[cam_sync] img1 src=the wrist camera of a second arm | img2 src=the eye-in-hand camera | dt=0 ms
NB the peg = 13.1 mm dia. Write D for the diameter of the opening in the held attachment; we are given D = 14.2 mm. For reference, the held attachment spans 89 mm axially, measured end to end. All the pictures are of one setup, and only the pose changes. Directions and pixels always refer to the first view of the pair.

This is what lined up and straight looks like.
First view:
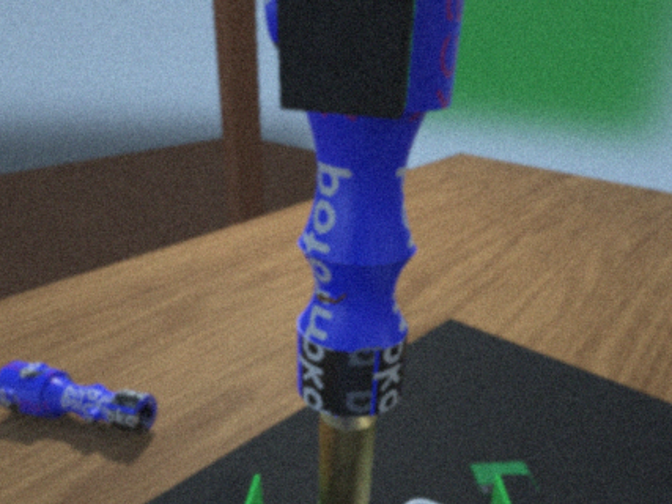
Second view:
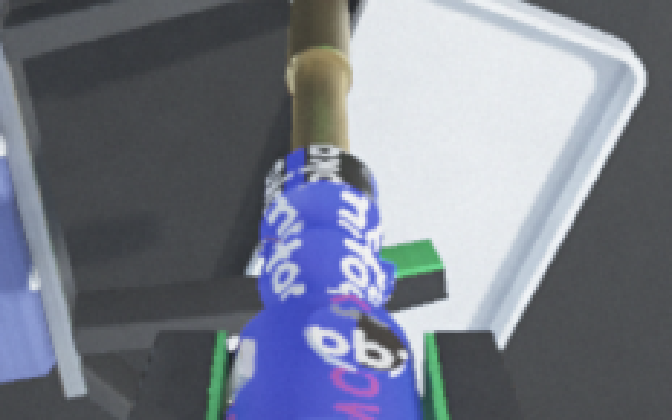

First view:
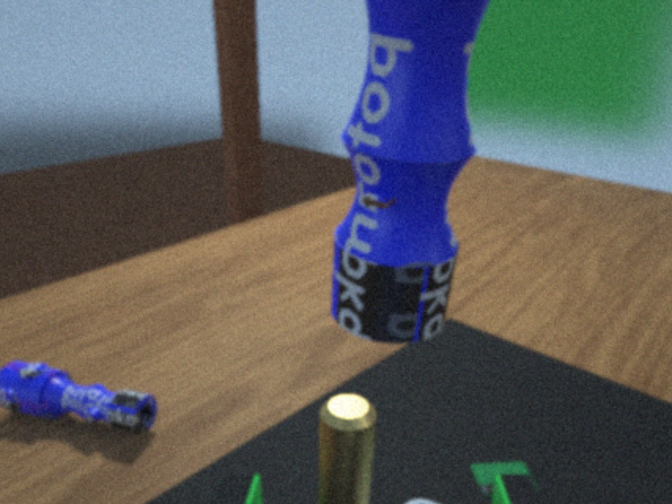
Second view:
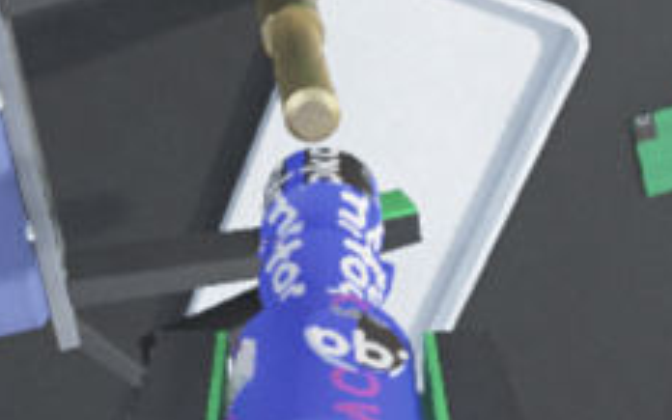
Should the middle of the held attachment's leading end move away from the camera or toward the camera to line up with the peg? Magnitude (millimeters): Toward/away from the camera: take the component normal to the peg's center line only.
Away, 1 mm
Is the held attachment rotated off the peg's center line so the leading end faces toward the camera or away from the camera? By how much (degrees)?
Away, 5°
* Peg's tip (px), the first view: (348, 406)
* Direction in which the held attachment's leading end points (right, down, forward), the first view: [-0.08, 0.78, 0.62]
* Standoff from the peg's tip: 25 mm

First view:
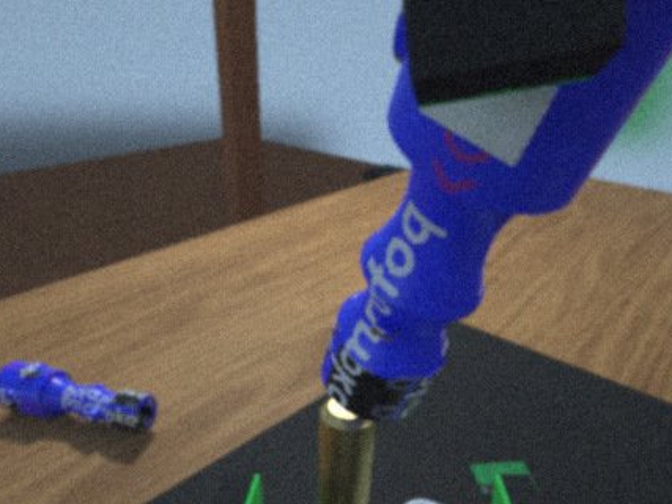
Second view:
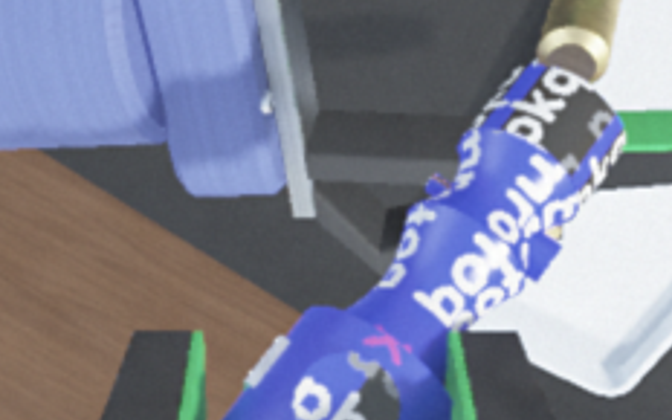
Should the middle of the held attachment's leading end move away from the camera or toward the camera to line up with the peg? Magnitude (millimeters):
0 mm
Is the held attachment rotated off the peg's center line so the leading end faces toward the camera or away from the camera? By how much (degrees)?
Away, 22°
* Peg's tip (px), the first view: (348, 406)
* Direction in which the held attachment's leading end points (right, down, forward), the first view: [-0.26, 0.54, 0.80]
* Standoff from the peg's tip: 9 mm

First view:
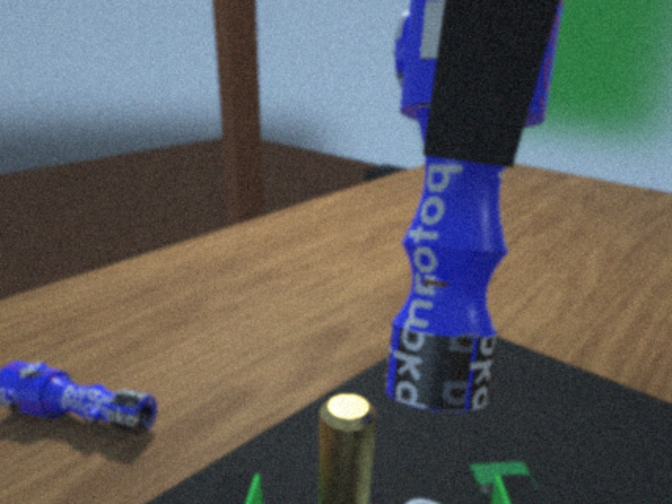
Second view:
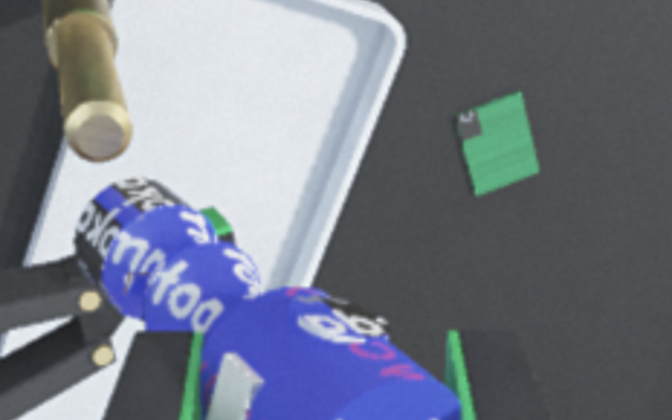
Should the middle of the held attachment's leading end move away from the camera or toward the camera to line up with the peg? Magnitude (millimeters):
Toward, 3 mm
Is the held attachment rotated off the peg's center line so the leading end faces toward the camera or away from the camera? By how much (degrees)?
Toward, 17°
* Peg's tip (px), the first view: (348, 406)
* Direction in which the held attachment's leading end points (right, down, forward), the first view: [-0.09, 0.96, 0.28]
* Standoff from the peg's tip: 4 mm

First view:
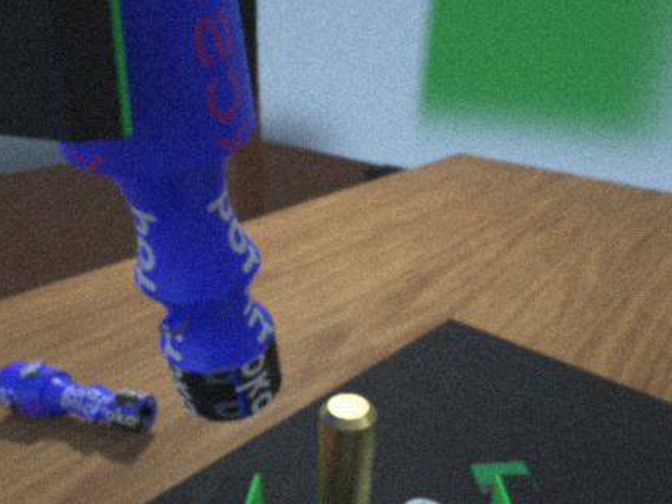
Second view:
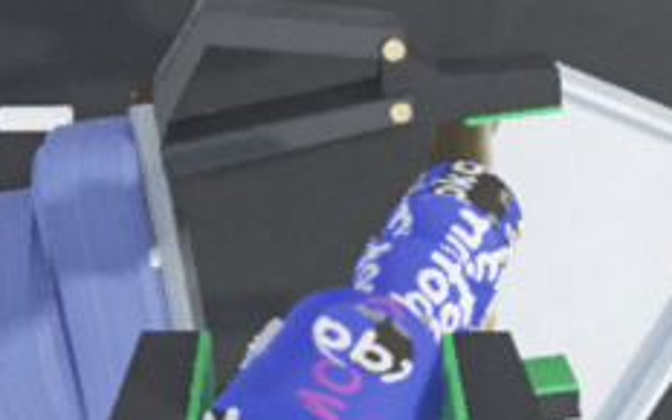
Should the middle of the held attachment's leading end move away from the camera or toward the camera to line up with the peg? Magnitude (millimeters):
Toward, 6 mm
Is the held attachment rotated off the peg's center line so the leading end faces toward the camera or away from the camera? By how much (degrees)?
Away, 16°
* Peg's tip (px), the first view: (348, 406)
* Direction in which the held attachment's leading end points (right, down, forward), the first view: [0.00, 0.65, 0.76]
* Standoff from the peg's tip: 3 mm
